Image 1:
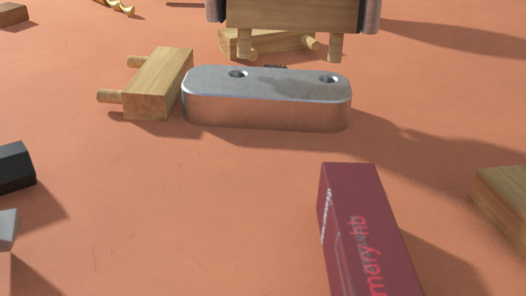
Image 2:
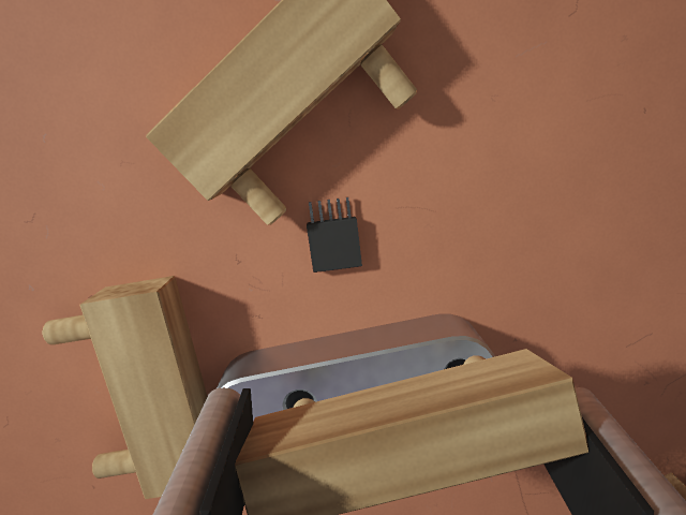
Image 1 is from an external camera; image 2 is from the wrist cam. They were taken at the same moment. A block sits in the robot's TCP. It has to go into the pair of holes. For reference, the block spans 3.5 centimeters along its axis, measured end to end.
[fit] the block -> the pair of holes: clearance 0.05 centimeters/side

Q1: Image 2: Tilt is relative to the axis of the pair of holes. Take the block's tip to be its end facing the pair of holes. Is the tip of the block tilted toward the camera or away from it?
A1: away
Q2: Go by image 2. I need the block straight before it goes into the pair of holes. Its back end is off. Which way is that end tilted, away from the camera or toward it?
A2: Toward the camera.
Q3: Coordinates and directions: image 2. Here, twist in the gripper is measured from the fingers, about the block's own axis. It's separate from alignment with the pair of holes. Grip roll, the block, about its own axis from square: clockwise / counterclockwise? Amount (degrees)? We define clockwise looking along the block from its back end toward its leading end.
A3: Counterclockwise, 14°
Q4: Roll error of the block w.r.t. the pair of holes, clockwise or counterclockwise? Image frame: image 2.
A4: Counterclockwise
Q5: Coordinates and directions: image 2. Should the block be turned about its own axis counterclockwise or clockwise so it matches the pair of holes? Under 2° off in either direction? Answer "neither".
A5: Clockwise
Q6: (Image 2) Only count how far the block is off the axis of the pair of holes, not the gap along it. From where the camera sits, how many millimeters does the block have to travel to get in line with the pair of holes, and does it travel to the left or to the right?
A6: 3 mm, to the left
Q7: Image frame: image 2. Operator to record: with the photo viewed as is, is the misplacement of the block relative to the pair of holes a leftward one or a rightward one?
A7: Rightward
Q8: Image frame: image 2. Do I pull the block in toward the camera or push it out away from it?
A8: Push it out away from the camera, 4 mm.
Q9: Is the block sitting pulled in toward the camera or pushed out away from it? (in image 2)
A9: Pulled in toward the camera, 4 mm.
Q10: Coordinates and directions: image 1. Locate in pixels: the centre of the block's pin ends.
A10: [289, 60]
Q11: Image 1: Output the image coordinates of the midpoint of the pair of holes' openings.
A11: [282, 76]
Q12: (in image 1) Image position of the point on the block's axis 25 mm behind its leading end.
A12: [292, 6]
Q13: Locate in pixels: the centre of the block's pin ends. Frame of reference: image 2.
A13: [390, 389]
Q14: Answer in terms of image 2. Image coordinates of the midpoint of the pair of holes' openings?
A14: [380, 389]
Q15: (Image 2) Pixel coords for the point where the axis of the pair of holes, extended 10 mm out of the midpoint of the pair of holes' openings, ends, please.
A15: [384, 411]
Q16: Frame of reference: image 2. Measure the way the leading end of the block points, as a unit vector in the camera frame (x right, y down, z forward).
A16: [0.00, -0.05, 1.00]
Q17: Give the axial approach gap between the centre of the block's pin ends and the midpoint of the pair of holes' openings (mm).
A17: 7 mm
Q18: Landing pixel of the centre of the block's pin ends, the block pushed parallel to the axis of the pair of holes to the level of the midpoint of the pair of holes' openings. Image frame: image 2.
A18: [387, 375]
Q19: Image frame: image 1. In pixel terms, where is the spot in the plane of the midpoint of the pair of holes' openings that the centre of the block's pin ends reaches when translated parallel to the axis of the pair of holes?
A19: [288, 73]
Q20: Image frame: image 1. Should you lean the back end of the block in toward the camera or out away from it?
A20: toward
